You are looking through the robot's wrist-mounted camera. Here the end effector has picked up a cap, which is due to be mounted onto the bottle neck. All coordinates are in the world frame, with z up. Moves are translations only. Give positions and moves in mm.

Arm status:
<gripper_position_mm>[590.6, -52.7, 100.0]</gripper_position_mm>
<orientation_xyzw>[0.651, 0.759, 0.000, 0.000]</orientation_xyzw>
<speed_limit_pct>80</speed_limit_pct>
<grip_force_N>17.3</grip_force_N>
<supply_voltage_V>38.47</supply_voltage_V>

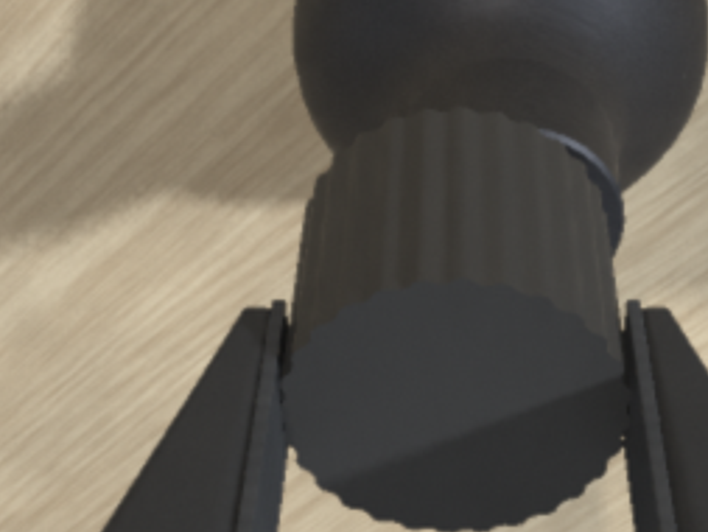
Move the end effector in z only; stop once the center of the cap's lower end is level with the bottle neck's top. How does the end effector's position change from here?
[0.0, 0.0, -7.2]
